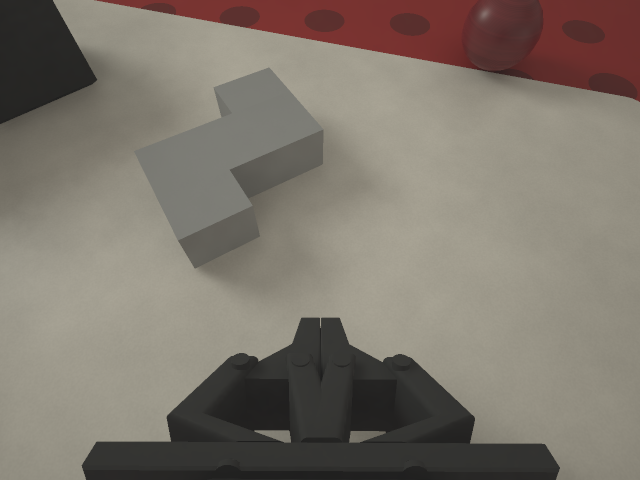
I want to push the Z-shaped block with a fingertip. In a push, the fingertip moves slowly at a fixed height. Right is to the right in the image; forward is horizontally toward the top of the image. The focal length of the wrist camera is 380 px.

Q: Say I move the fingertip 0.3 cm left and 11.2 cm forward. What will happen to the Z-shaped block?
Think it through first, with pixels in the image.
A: The push goes from (320, 340) to (313, 104).
In the image, it goes mostly up.
The center of mass is at (235, 158). Projected to the push's height, it's at (233, 151).
The push's line passes right of the center of mass.
Pushing up, right of the center of mass, turns it counterclockwise.
Answer: It slides, and turns counterclockwise by about 25° (seen from above).

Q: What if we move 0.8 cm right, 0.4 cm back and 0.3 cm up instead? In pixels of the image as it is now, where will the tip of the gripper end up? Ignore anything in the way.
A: (347, 351)

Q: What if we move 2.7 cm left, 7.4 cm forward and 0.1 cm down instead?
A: (255, 166)
